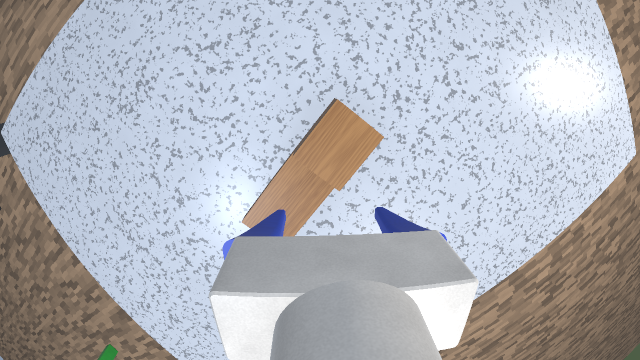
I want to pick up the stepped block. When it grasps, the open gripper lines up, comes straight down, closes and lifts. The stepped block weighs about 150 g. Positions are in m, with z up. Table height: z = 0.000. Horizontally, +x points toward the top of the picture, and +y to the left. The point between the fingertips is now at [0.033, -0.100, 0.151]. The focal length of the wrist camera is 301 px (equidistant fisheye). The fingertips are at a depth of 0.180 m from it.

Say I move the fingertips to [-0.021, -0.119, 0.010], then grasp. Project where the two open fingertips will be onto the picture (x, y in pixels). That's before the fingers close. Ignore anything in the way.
[314, 208] and [363, 207]

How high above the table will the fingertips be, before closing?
0.010 m

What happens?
A finger hits the stepped block on the way in.

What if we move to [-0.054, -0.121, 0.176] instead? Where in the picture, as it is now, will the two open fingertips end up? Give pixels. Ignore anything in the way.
[321, 345] and [399, 339]

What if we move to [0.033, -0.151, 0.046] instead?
[348, 169] and [404, 168]
